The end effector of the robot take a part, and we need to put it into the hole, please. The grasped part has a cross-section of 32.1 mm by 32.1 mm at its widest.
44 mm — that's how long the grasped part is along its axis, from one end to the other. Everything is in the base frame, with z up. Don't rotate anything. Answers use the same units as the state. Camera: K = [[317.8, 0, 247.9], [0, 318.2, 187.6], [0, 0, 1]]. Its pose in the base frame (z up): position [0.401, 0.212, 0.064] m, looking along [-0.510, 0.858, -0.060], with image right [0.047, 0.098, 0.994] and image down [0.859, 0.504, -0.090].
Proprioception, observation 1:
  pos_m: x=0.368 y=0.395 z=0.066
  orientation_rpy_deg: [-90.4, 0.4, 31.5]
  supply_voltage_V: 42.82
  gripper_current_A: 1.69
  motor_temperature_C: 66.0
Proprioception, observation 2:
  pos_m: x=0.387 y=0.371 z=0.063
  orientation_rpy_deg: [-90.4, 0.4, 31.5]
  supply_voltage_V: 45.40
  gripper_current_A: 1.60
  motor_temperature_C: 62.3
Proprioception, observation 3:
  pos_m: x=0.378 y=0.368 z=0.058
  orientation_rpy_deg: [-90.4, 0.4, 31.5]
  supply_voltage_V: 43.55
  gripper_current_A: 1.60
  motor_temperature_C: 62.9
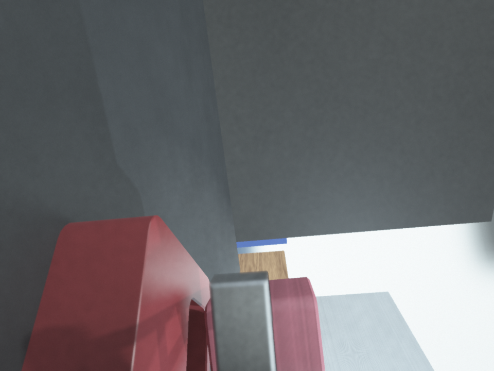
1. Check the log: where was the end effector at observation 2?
x=0.387 y=0.371 z=0.063

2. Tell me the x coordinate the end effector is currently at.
0.378
